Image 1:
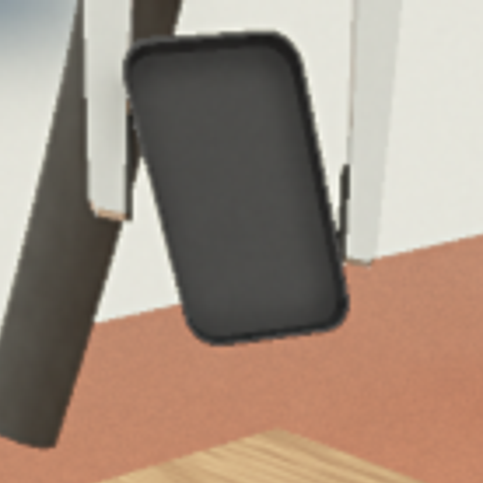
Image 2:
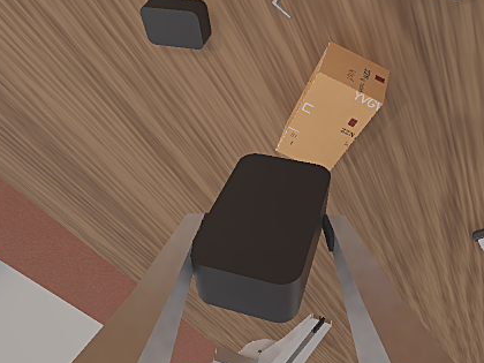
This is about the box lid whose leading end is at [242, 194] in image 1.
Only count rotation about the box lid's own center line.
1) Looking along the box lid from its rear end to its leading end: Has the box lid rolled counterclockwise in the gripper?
no
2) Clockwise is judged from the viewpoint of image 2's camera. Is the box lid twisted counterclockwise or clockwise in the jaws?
clockwise
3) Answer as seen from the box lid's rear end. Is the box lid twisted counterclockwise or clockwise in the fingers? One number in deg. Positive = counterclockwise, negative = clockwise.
-17
